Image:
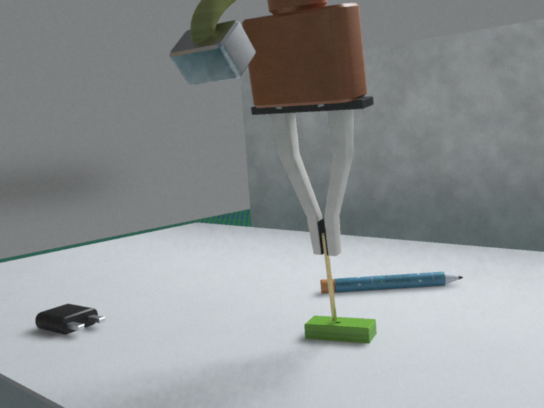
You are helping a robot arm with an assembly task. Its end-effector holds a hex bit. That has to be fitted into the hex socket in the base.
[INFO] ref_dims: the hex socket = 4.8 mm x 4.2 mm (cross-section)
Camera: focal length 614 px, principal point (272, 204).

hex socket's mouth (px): (337, 322)
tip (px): (334, 320)
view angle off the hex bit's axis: 64°
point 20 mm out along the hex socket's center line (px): (336, 297)
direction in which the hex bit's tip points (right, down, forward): [0.14, 0.96, 0.26]
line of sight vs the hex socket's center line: 72°
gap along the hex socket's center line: 1.7 mm
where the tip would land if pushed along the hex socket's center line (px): (334, 322)
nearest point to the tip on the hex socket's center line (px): (337, 320)
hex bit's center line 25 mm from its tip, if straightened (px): (332, 288)

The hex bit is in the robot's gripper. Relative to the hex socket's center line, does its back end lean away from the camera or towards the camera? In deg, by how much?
8° towards

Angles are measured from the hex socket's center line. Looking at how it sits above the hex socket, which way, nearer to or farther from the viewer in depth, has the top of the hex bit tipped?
Toward the viewer

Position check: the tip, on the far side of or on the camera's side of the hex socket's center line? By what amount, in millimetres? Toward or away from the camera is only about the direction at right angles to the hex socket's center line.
Unclear from this view: probably between 6.0 mm to the camera's side and 5.0 mm to the far side. A closer look or another angle would help.

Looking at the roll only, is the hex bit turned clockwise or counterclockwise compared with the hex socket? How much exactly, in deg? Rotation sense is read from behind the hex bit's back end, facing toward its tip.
Hard to tell from this view: probably between 71° clockwise and 11° counterclockwise. A closer look or another angle would help.

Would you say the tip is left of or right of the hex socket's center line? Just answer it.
left

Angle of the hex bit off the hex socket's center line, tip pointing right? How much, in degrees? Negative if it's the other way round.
3

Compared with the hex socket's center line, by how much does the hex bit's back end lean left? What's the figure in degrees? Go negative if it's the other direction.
3
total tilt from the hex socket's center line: 9°
